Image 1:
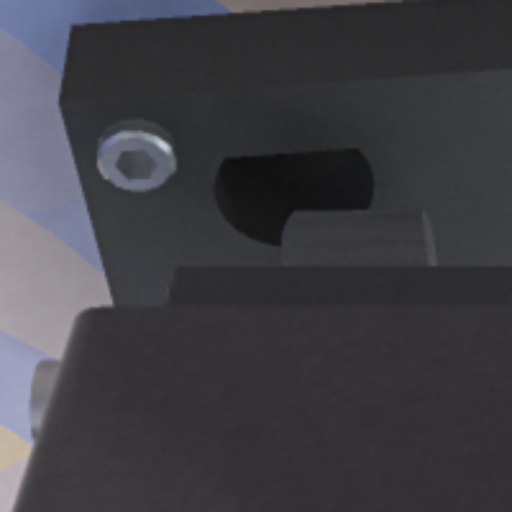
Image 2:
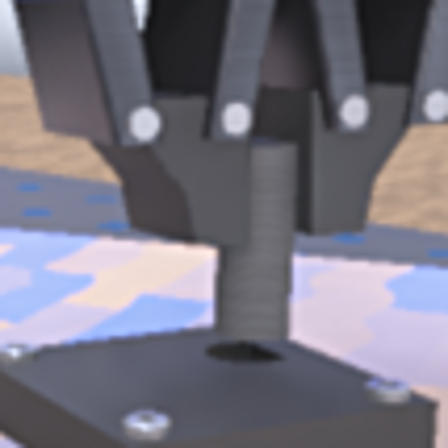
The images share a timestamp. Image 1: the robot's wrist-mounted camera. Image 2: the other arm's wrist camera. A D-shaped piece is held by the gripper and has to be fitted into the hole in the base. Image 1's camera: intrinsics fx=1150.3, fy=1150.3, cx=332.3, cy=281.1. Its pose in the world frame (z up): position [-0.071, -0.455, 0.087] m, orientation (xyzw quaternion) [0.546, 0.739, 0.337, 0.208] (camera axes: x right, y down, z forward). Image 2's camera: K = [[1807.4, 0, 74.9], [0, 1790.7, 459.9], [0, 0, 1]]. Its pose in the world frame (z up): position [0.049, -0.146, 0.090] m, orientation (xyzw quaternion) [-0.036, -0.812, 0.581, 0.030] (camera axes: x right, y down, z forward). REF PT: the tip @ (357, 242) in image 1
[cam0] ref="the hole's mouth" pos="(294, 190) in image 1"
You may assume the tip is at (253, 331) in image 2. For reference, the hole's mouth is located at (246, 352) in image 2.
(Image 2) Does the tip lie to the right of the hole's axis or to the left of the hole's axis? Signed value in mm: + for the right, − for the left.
+1
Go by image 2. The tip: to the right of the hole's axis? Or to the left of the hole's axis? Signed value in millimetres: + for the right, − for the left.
+1
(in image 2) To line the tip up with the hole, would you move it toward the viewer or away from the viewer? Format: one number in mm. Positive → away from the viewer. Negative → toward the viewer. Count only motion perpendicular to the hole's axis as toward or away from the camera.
+5
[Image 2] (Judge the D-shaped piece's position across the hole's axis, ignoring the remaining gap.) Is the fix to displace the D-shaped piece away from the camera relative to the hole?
Yes
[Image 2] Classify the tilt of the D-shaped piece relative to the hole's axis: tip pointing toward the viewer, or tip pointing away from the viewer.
toward
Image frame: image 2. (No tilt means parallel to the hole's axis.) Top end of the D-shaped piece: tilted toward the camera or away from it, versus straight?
Away
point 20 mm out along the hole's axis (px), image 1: (304, 366)
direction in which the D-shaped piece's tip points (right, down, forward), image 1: [-0.03, -0.72, 0.70]
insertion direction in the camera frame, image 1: [-0.06, -0.72, 0.69]
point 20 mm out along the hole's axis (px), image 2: (251, 233)
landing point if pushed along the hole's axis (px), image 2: (252, 361)
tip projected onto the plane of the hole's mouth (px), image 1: (353, 203)
